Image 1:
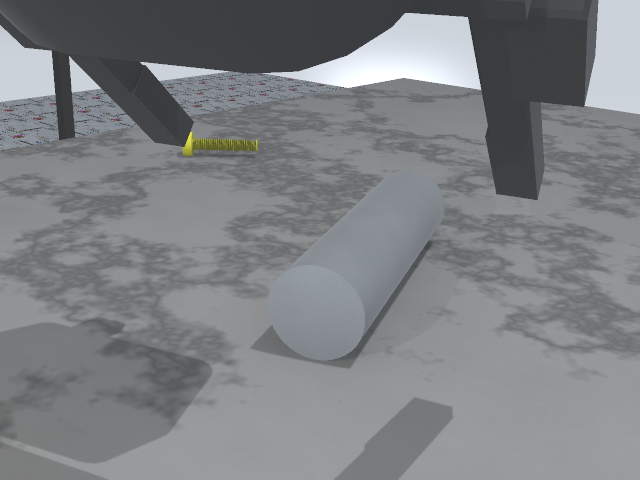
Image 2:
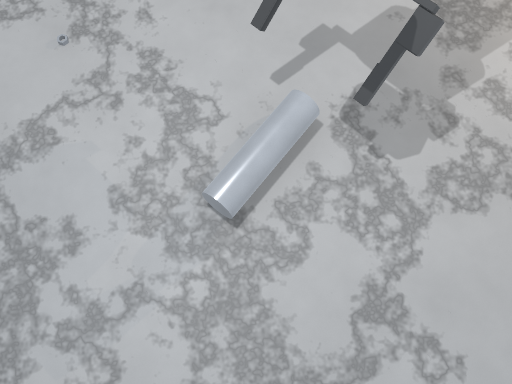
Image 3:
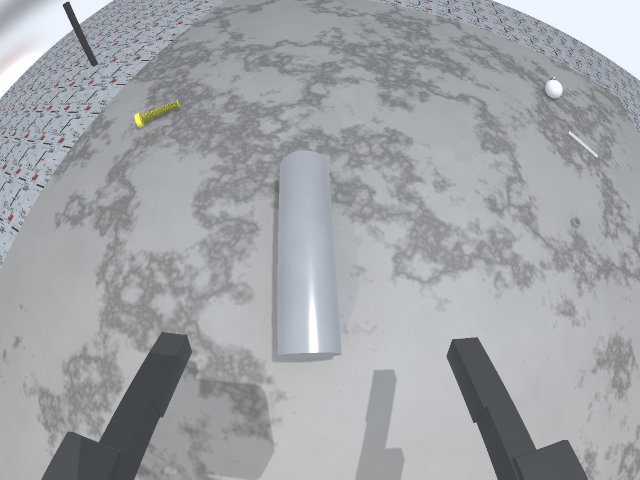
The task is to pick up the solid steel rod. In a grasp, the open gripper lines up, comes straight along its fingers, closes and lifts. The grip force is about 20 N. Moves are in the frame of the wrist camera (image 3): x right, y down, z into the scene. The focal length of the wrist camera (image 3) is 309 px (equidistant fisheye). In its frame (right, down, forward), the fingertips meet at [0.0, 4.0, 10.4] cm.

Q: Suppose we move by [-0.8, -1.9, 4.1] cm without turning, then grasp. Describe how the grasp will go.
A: The fingers miss it, and close on air.

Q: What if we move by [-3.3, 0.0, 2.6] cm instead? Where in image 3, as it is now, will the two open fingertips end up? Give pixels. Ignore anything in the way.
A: [151, 320] and [356, 332]

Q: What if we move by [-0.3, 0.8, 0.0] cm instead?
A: [186, 363] and [440, 368]
